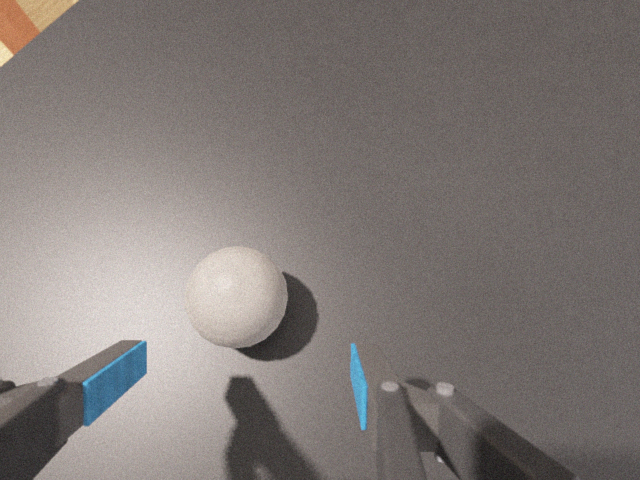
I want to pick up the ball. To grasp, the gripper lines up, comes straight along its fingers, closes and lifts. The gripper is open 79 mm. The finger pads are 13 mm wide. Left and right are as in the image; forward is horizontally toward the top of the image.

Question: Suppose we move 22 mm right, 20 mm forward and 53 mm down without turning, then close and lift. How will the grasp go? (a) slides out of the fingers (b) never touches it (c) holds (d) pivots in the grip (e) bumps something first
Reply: e

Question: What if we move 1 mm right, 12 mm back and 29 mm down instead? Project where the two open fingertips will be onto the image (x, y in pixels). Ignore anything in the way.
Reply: [172, 390] and [349, 392]

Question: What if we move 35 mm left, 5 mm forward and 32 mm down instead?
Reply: [102, 352] and [270, 354]

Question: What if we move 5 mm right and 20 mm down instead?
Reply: [177, 360] and [357, 363]
